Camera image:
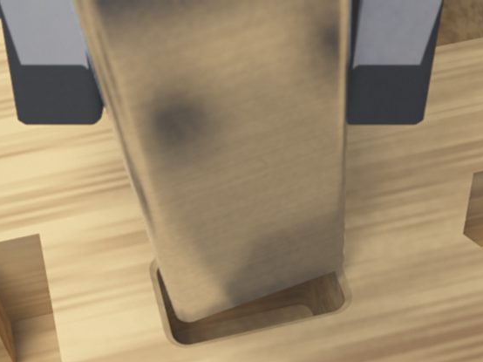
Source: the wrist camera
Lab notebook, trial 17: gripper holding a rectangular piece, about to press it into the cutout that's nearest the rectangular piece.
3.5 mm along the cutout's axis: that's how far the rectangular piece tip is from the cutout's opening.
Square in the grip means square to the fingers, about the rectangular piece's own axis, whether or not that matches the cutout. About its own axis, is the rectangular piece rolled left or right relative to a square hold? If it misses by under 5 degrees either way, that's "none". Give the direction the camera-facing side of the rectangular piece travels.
Right
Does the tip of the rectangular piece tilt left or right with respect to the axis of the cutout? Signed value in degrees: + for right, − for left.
5
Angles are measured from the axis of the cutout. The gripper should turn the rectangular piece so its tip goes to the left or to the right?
So the tip goes to the left.
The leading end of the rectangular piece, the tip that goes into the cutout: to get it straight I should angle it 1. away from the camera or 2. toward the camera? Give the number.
2
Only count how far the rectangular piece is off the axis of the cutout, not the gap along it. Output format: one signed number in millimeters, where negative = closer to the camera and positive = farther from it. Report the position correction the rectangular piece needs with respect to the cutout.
-2.1
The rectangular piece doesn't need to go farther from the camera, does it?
No, it doesn't.
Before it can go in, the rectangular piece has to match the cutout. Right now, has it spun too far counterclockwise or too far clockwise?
counterclockwise
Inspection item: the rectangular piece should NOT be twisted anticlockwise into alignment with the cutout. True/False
True
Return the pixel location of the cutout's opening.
(249, 281)
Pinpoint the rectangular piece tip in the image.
(247, 256)
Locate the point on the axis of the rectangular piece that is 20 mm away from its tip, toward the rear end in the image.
(234, 169)
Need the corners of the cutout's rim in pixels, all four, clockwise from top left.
(152, 259), (318, 223), (349, 304), (174, 345)
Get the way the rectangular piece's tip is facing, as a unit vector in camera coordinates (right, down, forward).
[0.11, 0.47, 0.87]
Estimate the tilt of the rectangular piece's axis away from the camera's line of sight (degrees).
33 degrees
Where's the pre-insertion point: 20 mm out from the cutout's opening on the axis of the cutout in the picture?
(250, 196)
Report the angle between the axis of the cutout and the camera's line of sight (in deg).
32 degrees
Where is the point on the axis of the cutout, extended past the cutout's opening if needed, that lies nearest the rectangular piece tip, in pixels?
(249, 268)
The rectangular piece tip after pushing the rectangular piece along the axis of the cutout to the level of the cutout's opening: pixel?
(247, 269)
